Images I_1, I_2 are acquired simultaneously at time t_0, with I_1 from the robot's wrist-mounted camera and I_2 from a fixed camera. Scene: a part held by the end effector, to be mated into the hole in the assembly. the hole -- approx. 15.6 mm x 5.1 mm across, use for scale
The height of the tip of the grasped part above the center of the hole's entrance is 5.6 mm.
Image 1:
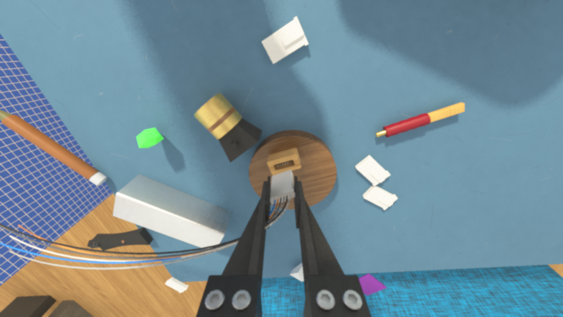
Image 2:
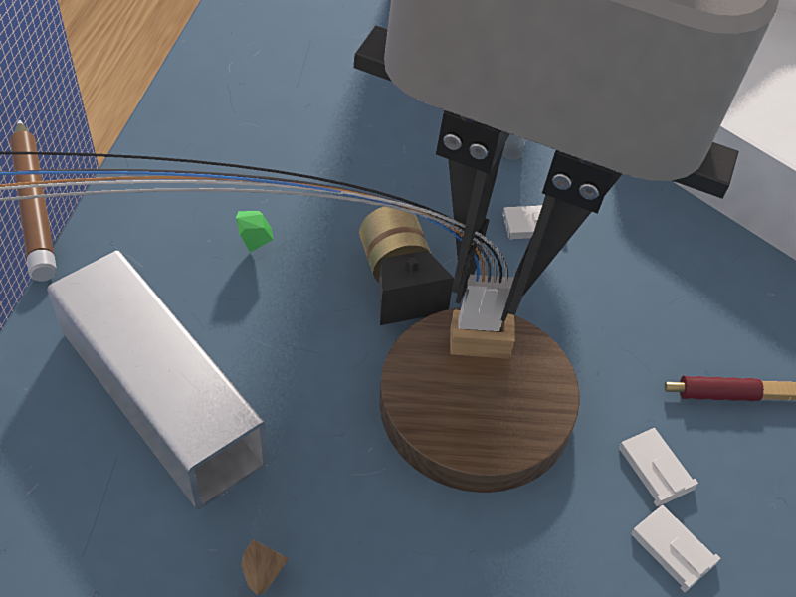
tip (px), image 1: (282, 175)
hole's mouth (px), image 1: (284, 165)
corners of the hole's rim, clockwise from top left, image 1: (272, 165), (293, 159), (295, 165), (275, 170)
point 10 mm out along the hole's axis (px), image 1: (283, 172)
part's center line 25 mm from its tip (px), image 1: (282, 197)
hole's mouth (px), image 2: (483, 325)
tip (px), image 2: (478, 325)
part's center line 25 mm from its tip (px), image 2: (491, 282)
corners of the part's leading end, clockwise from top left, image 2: (457, 319), (498, 321), (499, 331), (458, 329)
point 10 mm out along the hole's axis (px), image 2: (487, 309)
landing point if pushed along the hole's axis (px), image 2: (476, 334)
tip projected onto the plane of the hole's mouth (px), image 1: (282, 170)
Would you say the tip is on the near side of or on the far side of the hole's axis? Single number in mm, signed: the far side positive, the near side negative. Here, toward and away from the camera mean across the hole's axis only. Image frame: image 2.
-4.8
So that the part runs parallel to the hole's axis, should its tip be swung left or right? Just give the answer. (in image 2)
right
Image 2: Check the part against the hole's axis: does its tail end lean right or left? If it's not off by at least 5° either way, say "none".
none
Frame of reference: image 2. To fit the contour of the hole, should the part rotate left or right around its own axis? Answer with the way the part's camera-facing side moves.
left
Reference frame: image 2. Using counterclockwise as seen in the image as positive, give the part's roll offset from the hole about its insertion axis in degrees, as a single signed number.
3
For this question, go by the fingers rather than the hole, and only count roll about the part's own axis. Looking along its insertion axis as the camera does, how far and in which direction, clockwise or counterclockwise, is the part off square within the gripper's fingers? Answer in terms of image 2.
It's 22° counterclockwise off square in the fingers.
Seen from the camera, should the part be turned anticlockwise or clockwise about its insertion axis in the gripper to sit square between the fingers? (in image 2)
Clockwise
